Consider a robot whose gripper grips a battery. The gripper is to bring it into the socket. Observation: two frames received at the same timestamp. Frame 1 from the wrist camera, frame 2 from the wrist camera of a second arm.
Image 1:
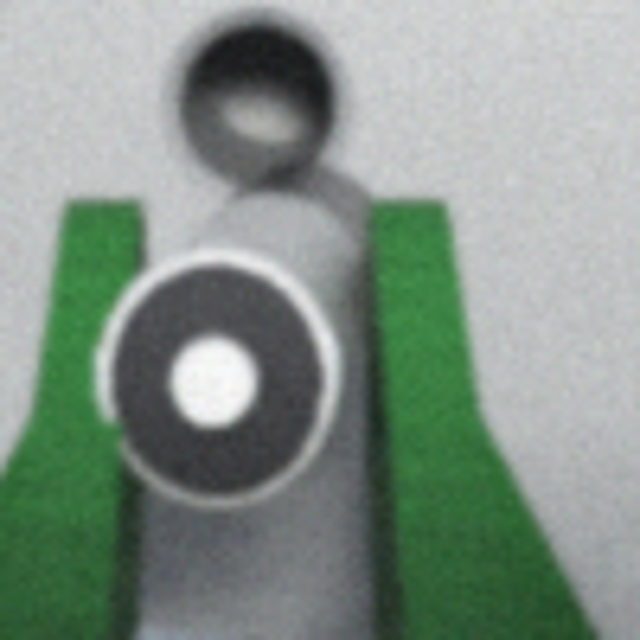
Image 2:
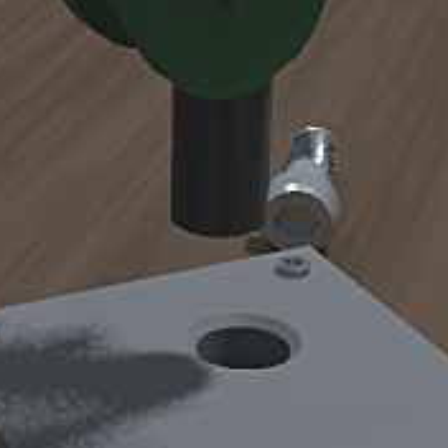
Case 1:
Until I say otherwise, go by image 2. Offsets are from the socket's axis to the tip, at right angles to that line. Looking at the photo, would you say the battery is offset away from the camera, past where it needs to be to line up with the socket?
No
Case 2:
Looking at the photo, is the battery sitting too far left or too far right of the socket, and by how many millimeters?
Too far left, 3.2 mm
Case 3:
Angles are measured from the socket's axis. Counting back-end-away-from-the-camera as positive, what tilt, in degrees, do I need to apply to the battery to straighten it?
-4 degrees
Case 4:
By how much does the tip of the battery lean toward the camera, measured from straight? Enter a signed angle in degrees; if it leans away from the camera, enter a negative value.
4°
